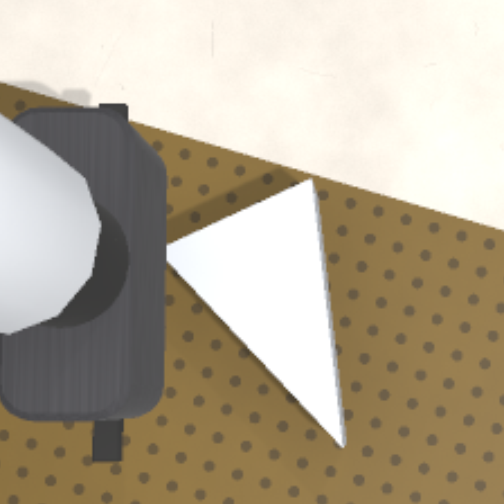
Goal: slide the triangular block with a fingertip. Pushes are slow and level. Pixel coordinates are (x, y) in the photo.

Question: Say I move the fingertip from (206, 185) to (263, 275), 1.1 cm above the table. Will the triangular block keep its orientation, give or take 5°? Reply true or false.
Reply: true
